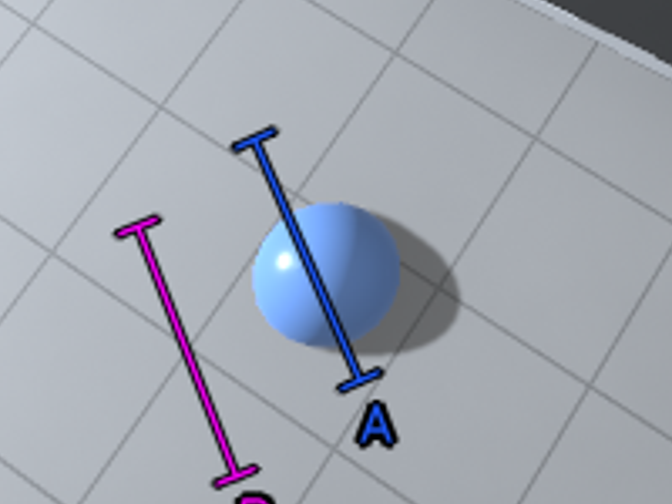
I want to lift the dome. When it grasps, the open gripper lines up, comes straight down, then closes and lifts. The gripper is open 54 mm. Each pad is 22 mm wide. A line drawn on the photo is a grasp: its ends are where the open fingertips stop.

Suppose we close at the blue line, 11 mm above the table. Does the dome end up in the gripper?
No.
